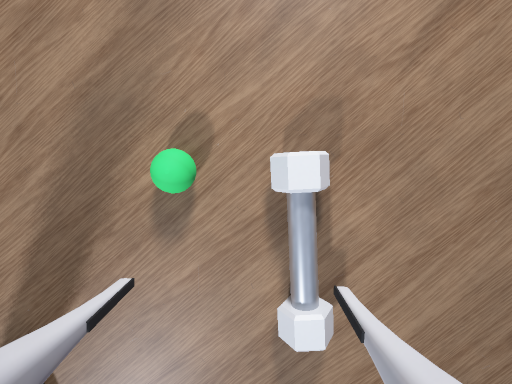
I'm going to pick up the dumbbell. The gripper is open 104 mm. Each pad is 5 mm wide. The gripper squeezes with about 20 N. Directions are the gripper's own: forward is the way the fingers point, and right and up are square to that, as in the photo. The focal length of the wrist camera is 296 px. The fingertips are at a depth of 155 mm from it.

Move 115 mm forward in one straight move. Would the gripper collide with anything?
Yes
